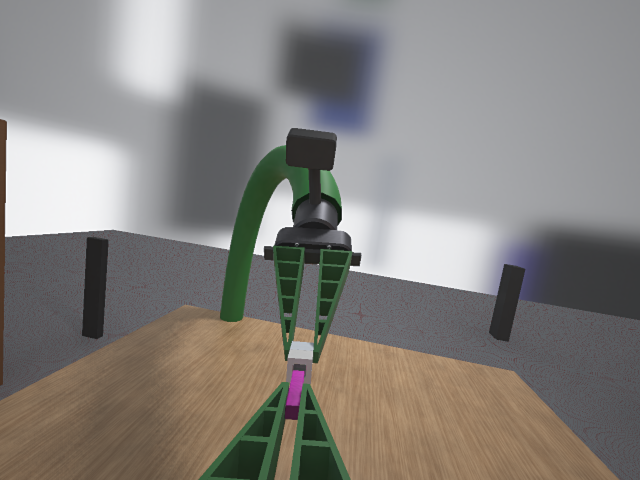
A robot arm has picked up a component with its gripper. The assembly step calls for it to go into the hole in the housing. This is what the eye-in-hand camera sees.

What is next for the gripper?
It's lined up and straight, so slide it straight in.

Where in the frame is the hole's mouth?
(299, 370)

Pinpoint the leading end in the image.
(298, 376)

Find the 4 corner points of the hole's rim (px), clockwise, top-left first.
(293, 364), (306, 365), (305, 377), (292, 376)

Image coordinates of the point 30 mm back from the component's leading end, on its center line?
(293, 405)

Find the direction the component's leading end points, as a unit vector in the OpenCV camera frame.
[0.01, -0.03, 1.00]

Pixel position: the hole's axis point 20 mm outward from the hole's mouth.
(296, 387)

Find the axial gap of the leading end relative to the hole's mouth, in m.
0.007 m

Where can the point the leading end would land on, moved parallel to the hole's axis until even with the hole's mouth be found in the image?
(299, 370)

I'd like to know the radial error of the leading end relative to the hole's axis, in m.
0.000 m
